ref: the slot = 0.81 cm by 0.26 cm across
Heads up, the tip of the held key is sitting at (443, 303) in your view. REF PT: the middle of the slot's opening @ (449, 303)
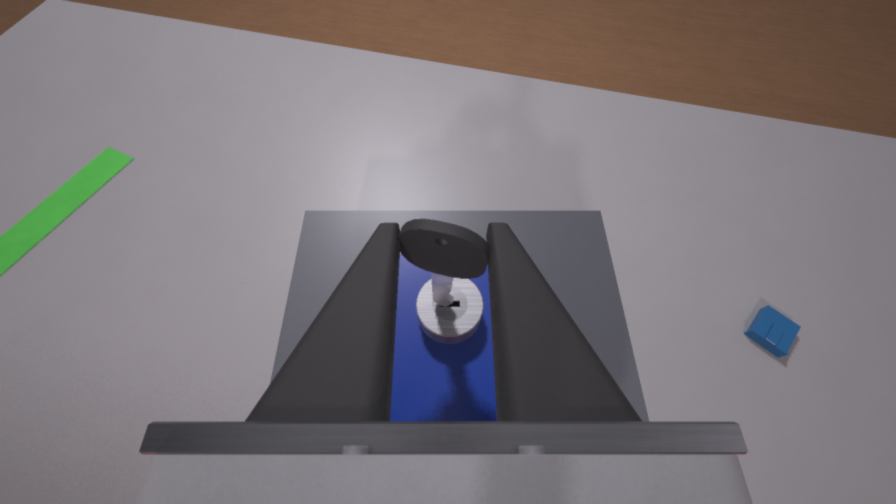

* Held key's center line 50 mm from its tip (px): (443, 238)
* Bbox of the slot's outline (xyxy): [439, 300, 460, 306]
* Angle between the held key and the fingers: 90°
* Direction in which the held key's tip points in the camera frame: [0.00, 0.47, 0.88]
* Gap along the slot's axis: 0 mm
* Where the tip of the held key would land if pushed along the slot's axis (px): (443, 303)
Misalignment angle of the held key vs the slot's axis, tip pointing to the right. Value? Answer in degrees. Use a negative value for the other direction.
0
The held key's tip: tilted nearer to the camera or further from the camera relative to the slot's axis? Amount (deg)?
0°
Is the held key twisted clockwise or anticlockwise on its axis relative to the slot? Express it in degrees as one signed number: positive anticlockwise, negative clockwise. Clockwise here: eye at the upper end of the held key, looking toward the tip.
-15
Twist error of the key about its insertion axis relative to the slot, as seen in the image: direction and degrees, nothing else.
clockwise 15°
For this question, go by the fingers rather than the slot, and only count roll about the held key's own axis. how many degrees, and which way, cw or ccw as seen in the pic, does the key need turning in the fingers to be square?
15° ccw
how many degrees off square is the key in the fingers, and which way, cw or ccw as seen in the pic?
15° cw
